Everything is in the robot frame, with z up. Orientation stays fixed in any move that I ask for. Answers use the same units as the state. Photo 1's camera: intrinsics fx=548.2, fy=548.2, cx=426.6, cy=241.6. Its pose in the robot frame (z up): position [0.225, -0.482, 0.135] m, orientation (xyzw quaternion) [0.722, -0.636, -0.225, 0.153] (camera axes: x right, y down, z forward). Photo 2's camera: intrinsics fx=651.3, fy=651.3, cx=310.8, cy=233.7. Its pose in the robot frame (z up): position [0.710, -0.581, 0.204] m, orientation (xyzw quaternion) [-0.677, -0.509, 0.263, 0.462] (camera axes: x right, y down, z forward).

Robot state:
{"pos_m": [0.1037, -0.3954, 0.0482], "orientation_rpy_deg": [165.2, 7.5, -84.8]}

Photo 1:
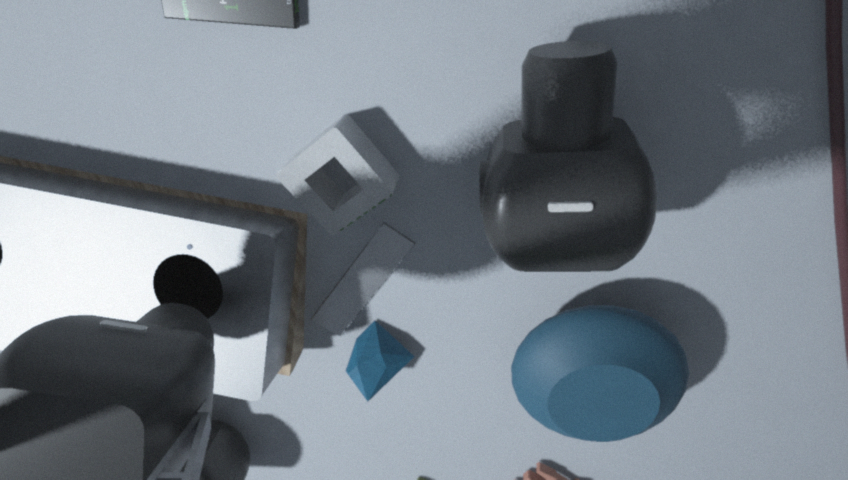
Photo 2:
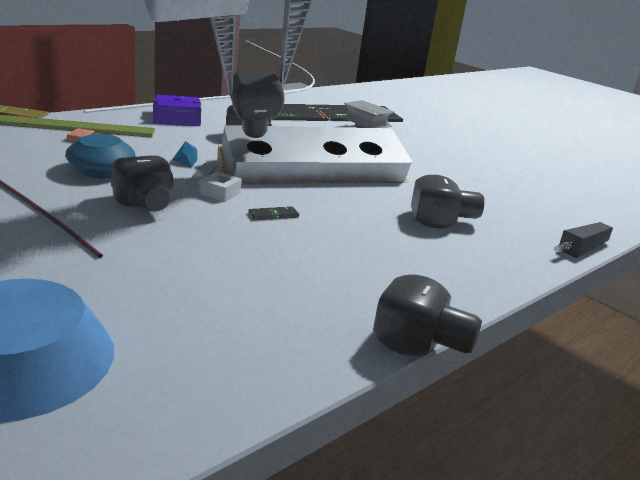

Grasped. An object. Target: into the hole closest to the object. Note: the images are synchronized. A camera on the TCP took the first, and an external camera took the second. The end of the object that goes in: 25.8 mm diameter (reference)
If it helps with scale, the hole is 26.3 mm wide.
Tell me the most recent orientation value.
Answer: [165.2, 7.5, -84.8]
